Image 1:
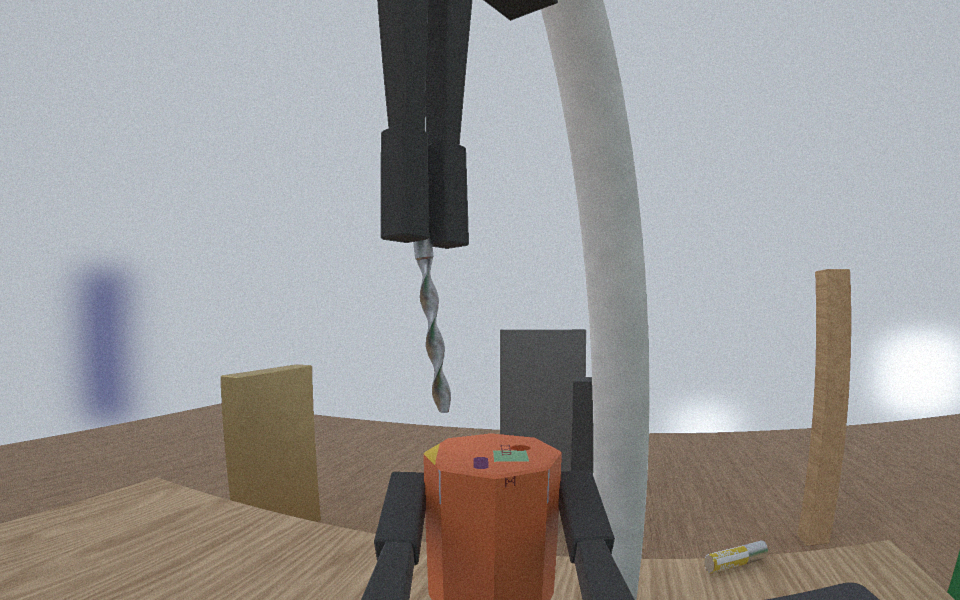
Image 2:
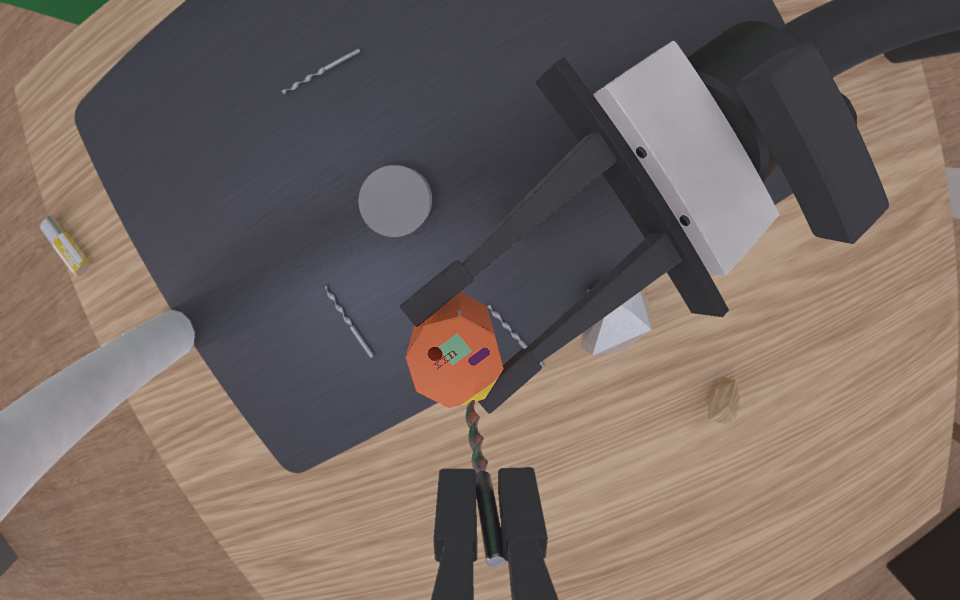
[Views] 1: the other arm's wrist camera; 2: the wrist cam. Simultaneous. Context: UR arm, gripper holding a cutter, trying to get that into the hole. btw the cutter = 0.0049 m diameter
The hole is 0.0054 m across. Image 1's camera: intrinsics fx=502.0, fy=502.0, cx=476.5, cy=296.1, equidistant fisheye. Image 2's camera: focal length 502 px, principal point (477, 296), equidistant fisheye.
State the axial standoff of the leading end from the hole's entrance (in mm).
10.1 mm

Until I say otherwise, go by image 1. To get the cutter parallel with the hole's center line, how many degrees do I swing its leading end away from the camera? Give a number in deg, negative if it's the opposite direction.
2

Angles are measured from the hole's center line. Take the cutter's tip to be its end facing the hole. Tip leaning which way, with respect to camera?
Toward the camera.

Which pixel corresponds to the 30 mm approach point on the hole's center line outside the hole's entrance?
(521, 335)

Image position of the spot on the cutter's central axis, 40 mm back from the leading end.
(424, 258)

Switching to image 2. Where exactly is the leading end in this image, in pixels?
(470, 405)

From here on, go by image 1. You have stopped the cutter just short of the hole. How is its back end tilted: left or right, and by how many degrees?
Left, 7°

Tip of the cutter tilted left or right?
Right

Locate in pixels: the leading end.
(443, 411)

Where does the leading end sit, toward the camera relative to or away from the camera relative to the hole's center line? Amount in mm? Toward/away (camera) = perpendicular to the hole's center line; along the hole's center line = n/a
Toward, 0.6 mm

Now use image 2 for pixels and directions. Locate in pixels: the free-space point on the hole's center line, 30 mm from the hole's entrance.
(431, 385)

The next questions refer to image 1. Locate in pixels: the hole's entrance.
(520, 447)

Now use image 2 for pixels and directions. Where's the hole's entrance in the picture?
(435, 354)

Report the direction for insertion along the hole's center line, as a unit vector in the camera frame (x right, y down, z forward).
[-0.05, -0.21, 0.98]

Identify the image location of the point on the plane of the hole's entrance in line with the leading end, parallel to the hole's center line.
(469, 394)

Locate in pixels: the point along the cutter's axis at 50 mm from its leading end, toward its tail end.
(486, 500)

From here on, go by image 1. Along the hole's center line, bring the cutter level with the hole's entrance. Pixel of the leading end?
(444, 448)

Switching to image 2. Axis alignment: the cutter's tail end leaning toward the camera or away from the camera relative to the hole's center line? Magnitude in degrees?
Away, 7°

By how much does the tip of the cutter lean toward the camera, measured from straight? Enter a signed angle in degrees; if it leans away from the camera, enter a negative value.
7°

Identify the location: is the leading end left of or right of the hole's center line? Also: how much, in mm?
Right, 12.6 mm
